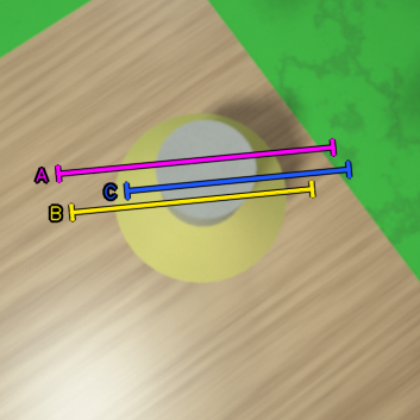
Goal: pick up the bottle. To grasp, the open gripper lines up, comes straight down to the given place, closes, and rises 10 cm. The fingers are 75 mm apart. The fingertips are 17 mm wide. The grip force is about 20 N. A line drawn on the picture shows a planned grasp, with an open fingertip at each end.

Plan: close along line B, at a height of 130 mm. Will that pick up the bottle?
Yes
